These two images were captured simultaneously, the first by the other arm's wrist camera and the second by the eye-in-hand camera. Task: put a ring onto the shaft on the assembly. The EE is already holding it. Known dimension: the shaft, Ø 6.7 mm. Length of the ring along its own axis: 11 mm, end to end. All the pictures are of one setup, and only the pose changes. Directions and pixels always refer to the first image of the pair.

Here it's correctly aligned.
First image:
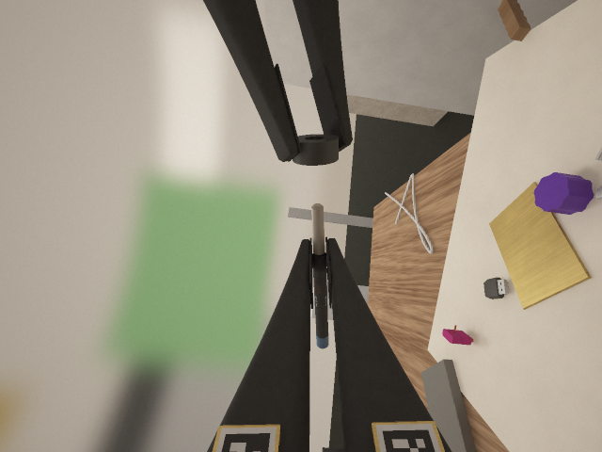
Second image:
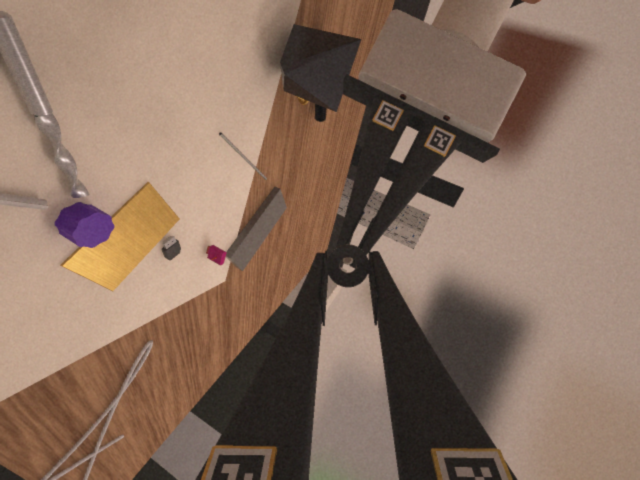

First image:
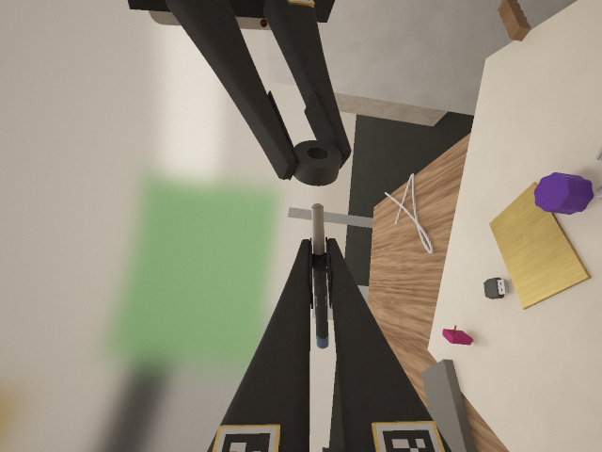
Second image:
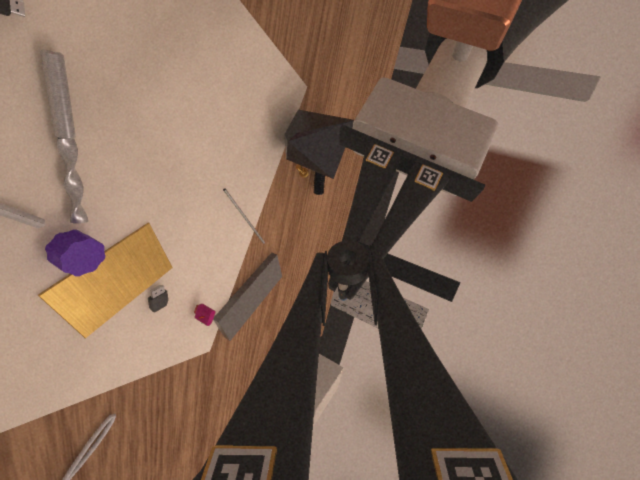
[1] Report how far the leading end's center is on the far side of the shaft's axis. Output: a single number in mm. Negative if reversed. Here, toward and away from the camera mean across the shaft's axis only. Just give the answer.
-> -4
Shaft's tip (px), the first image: x=317, y=204
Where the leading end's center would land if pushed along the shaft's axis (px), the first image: x=316, y=208

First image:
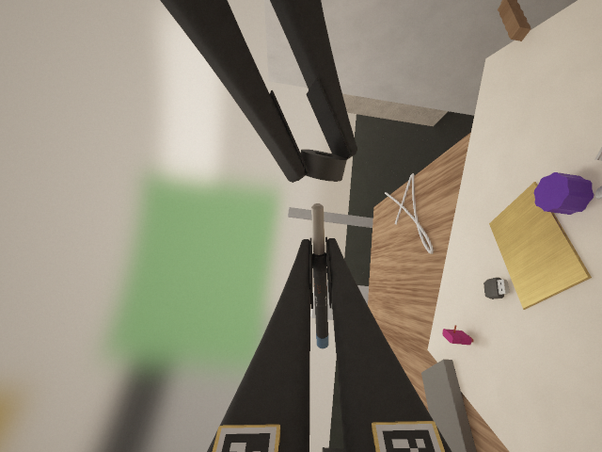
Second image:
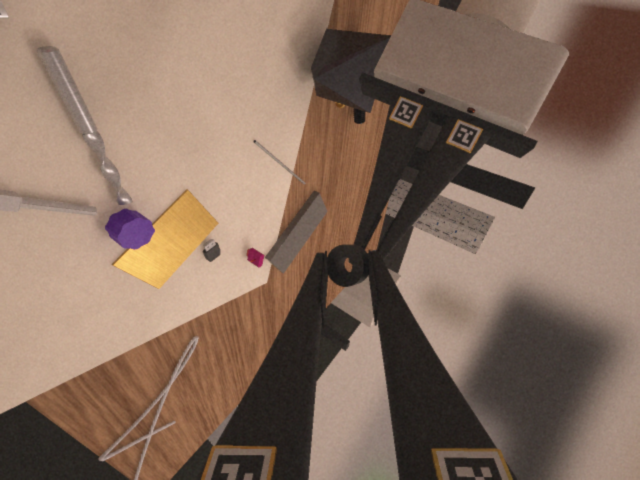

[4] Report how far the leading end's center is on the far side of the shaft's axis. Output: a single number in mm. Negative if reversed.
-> -2
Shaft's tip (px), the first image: x=317, y=204
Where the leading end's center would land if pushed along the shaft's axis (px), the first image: x=320, y=205

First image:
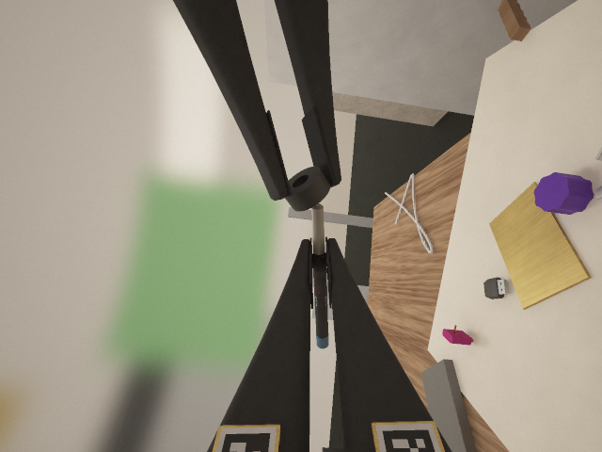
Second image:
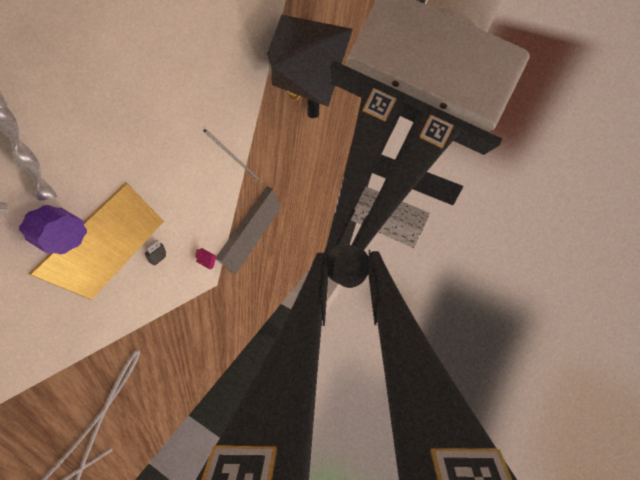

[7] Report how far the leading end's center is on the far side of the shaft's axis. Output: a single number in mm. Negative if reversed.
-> -2
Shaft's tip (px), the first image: x=317, y=204
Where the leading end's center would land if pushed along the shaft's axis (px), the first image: x=311, y=206
